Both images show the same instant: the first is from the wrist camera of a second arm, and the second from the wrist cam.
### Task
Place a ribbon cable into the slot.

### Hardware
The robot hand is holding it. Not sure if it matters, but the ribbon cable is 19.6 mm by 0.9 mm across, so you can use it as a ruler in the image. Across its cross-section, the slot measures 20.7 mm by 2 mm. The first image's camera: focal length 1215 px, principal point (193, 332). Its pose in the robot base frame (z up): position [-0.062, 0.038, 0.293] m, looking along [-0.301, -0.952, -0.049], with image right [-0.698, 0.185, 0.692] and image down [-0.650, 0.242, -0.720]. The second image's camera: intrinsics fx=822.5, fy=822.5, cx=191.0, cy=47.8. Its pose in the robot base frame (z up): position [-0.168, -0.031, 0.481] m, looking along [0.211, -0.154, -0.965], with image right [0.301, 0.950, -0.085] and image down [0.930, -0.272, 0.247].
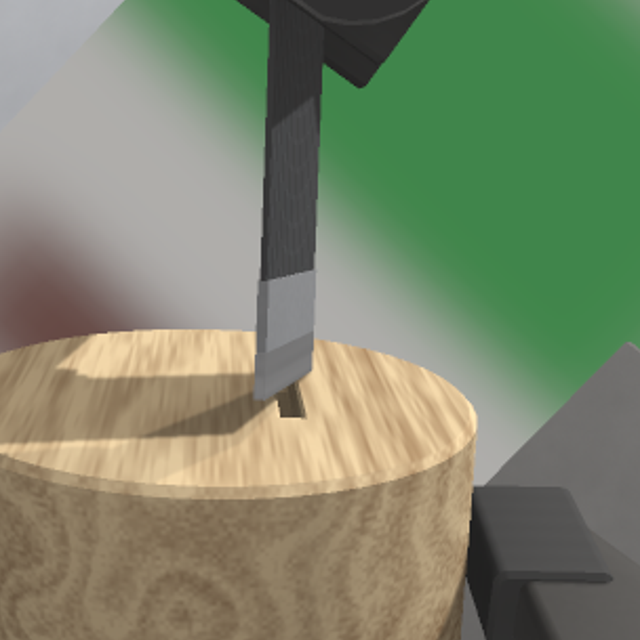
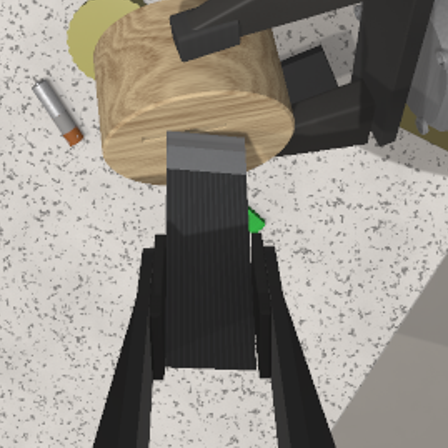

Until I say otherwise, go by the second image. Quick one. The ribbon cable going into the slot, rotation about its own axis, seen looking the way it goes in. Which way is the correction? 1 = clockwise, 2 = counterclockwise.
2

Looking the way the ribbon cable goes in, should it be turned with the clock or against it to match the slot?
Against it

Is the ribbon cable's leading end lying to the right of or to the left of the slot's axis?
right

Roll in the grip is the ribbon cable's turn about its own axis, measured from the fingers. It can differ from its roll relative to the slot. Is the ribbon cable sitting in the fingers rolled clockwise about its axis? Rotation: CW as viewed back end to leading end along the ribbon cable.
yes

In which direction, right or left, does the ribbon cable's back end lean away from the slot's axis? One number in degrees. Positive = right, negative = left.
-7.8

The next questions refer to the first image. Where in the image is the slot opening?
(285, 383)

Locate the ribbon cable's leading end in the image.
(285, 383)

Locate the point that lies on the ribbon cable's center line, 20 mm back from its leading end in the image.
(293, 163)

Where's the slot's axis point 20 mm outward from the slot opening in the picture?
(293, 174)

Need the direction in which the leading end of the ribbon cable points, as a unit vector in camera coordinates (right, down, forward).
[-0.03, 0.99, 0.11]

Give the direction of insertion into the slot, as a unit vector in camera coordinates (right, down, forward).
[-0.02, 0.97, 0.24]

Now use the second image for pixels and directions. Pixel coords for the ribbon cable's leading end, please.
(205, 135)

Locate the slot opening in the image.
(184, 132)

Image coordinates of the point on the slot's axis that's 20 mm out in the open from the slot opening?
(196, 207)

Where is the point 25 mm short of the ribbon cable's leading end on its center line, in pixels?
(208, 231)

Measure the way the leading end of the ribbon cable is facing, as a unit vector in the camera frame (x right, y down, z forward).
[-0.01, -0.83, 0.56]

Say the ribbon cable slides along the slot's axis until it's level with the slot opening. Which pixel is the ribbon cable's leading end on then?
(204, 129)

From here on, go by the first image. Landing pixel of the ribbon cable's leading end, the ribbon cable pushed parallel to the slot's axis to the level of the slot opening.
(284, 399)

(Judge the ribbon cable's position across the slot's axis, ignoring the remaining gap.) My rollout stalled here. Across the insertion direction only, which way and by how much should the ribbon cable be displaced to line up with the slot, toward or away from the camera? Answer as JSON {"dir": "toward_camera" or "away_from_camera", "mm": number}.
{"dir": "away_from_camera", "mm": 5.1}

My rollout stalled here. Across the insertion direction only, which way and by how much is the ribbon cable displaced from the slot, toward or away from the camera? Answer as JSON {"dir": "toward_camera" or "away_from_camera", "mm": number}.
{"dir": "toward_camera", "mm": 5.1}
